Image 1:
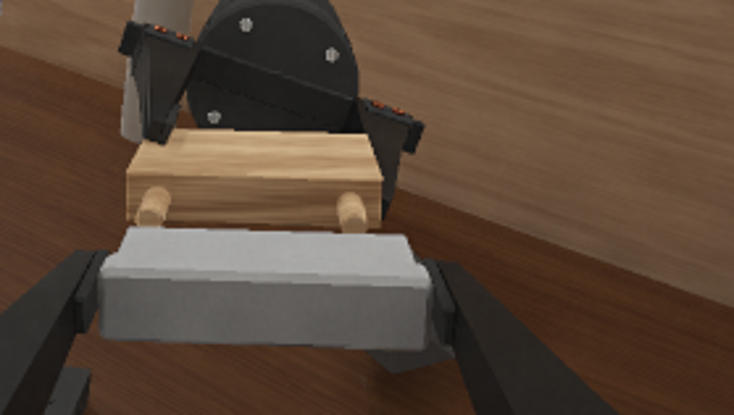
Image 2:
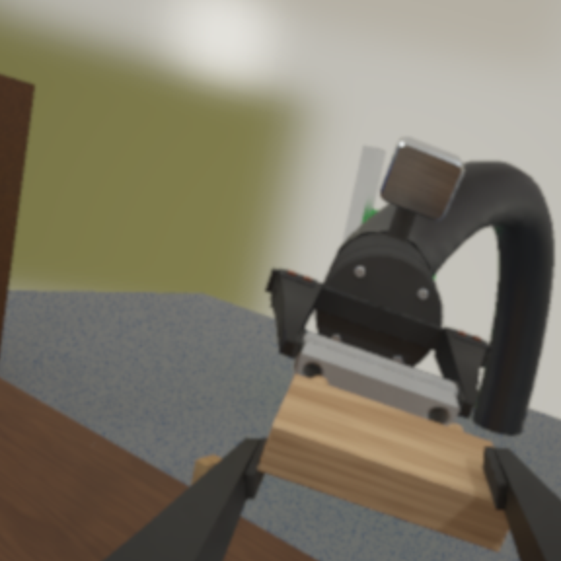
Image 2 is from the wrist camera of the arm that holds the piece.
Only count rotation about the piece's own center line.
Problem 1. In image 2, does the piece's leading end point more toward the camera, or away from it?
Away

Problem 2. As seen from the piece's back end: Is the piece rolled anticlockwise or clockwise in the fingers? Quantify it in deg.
18° clockwise

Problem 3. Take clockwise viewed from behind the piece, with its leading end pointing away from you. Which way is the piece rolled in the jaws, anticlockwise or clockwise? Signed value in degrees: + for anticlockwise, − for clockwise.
-18

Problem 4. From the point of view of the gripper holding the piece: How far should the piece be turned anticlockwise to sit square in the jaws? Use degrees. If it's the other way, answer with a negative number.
18
